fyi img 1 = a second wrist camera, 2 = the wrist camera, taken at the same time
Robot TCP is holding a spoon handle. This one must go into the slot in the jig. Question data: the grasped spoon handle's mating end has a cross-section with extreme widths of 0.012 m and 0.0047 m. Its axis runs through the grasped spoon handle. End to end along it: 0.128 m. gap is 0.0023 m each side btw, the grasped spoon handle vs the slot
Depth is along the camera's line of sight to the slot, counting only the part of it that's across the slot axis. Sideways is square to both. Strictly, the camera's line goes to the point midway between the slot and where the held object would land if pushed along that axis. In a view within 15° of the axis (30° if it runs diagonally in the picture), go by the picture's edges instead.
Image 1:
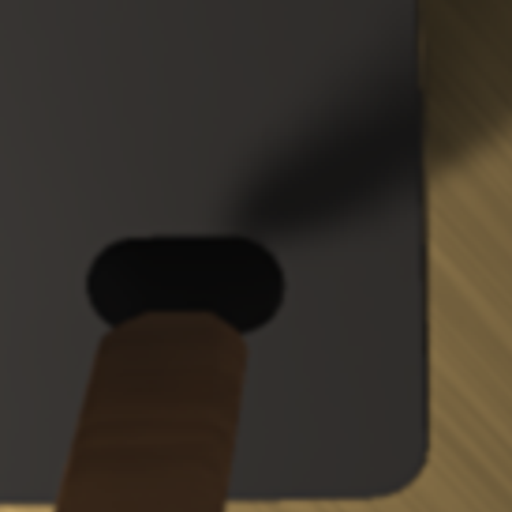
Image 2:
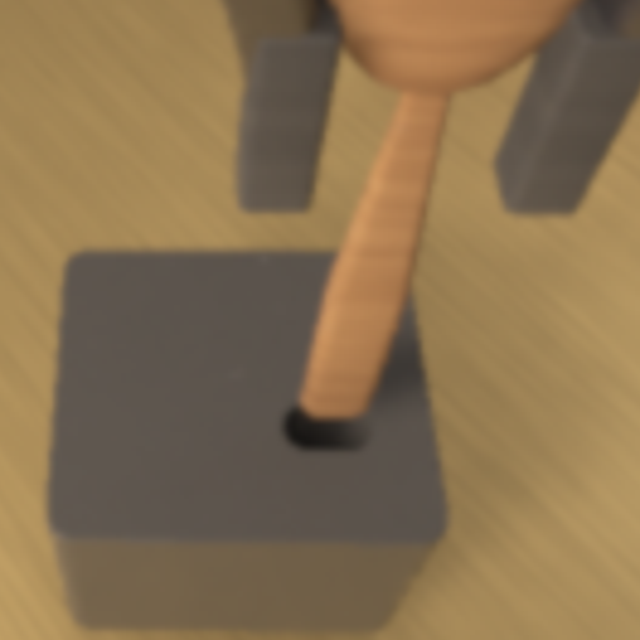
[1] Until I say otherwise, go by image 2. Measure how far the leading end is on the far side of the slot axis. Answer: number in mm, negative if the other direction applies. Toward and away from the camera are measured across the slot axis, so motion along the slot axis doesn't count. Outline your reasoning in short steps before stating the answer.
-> Image 2: leading end at [332, 410], slot at [327, 427]
Image 1: leading end at [177, 328], slot at [185, 286]
Let g be the gap along the axis, d the offset away from image 2's camera, and s the offset to the right in image 2
s ≈ 0.0 mm
In image 2 it looks 3.1 mm out along the axis: 0.42 g + 0.91 d = 3.1
In image 1 it looks 3.4 mm out along the axis: 0.47 g - 0.88 d + 0.1 s = 3.4
Solving: g = 7.3 mm, d = 0.0 mm
=> 0.0

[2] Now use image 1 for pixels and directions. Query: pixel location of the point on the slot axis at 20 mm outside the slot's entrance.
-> [160, 409]

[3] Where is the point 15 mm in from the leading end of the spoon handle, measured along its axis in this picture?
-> [157, 425]

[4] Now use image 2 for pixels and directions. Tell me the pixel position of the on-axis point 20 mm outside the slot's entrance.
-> [341, 378]

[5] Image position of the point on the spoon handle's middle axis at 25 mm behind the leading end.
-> [351, 344]

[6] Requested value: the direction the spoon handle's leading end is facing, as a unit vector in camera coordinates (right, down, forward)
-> [0.01, 0.62, 0.78]

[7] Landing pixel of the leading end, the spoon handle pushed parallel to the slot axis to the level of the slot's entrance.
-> [327, 427]

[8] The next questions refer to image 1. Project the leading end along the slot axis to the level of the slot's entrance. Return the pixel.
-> [185, 286]
